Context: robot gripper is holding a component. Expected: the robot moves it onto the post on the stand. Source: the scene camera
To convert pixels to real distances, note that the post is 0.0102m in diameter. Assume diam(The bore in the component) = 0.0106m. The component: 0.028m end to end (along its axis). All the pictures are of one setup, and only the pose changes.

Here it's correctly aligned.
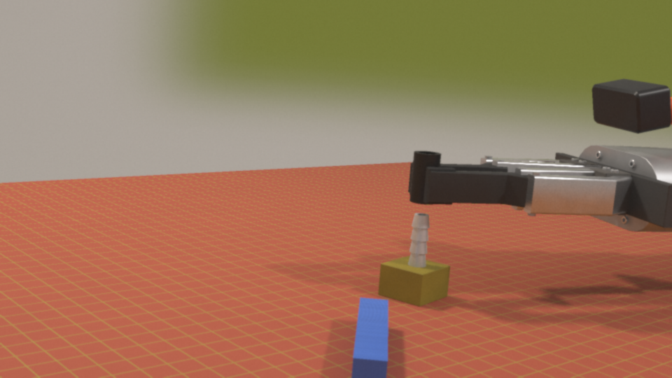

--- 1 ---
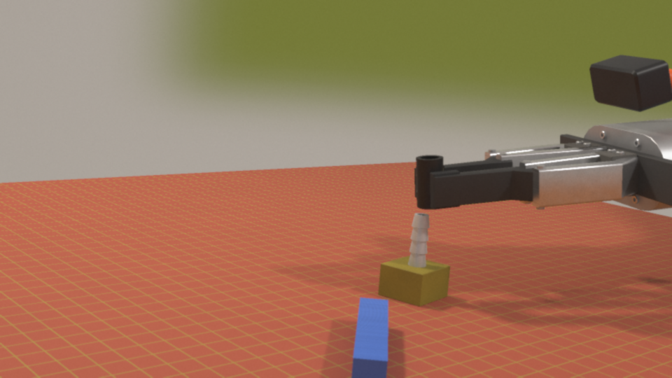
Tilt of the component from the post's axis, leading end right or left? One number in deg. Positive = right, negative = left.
6
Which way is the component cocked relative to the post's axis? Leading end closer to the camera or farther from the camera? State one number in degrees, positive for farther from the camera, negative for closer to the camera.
3
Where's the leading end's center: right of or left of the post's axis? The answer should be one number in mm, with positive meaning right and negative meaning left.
4.4
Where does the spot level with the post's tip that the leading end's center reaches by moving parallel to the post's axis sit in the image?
(429, 215)
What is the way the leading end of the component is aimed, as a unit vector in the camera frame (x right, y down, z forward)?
[0.04, 0.98, 0.21]

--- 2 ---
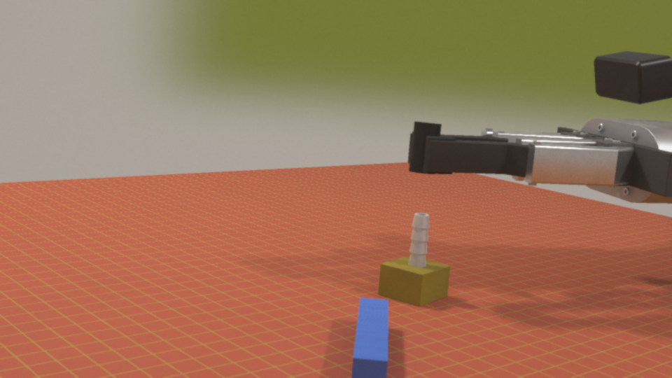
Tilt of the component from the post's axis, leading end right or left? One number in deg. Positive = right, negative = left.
-1
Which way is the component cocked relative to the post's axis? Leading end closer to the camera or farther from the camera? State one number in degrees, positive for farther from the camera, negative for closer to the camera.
-5
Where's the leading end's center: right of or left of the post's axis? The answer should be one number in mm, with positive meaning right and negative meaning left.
-2.0
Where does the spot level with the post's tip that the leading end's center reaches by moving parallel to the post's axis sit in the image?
(418, 214)
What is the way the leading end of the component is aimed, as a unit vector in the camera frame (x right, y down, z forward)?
[-0.11, 0.99, 0.08]

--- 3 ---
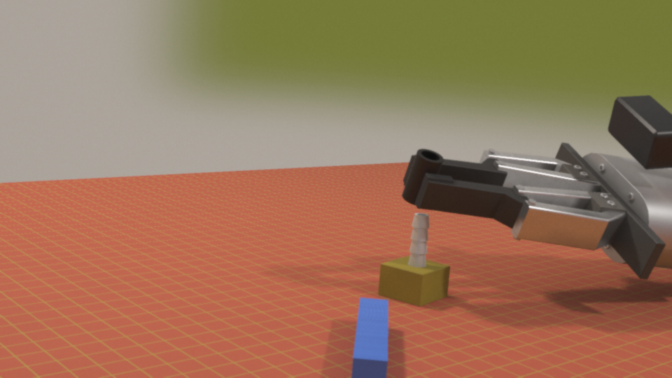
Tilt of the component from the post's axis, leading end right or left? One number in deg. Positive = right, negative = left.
-13
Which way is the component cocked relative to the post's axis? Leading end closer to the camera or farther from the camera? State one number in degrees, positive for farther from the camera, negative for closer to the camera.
16
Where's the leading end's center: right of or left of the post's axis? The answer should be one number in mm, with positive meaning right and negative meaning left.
-4.7
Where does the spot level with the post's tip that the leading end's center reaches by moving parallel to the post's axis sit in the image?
(413, 214)
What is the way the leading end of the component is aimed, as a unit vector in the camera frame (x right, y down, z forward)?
[-0.27, 0.85, 0.45]

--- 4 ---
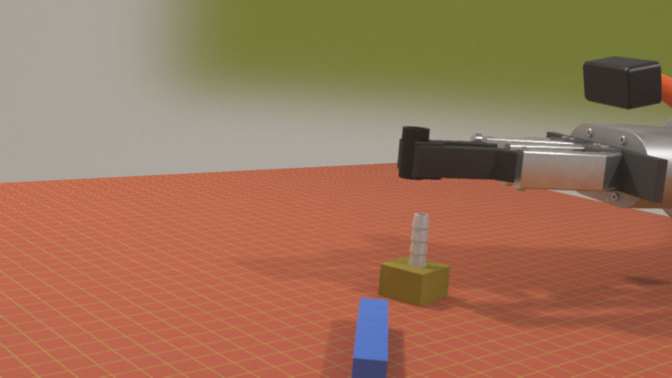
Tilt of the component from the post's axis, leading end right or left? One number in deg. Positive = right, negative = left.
0
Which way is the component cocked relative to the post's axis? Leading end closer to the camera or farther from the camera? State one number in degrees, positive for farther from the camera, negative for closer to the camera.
0
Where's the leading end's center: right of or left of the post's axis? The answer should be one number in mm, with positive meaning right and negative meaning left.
-7.4
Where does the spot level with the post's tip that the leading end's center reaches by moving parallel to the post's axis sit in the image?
(408, 213)
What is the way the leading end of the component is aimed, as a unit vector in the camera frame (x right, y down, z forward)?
[-0.08, 0.98, 0.17]

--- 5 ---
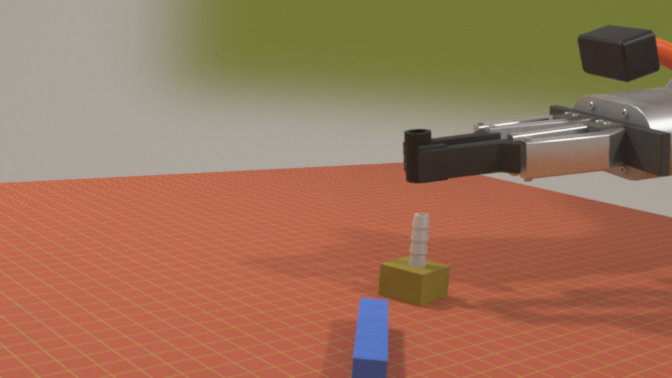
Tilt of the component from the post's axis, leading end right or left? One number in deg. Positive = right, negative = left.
7
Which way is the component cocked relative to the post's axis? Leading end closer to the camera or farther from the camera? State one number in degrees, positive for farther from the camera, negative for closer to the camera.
5
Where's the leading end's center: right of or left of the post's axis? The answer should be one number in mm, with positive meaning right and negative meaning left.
-3.1
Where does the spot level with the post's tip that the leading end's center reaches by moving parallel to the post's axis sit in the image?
(416, 212)
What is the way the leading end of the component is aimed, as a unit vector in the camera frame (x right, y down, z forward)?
[0.06, 0.97, 0.25]

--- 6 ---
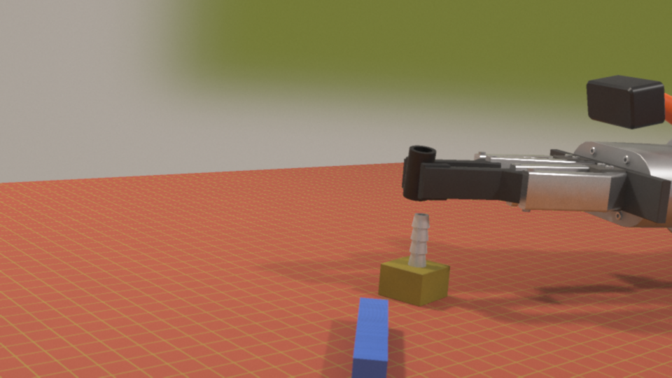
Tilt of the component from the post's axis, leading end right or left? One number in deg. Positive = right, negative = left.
-3
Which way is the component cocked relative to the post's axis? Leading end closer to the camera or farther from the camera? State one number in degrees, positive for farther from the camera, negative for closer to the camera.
9
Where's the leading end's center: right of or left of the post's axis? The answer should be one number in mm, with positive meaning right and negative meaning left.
-4.2
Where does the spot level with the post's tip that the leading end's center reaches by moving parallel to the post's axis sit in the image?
(414, 213)
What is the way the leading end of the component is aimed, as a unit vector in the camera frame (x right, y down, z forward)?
[-0.11, 0.94, 0.33]

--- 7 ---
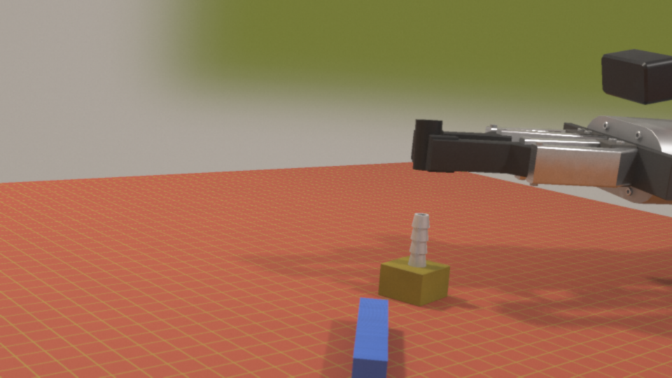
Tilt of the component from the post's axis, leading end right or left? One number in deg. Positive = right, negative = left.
2
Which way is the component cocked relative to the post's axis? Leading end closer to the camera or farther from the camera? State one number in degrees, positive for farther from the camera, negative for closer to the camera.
-4
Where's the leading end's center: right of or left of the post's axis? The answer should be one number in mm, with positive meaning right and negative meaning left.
0.1
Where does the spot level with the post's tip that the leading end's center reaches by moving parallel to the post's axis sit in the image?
(422, 213)
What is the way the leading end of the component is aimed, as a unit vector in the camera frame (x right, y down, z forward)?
[-0.05, 0.99, 0.10]
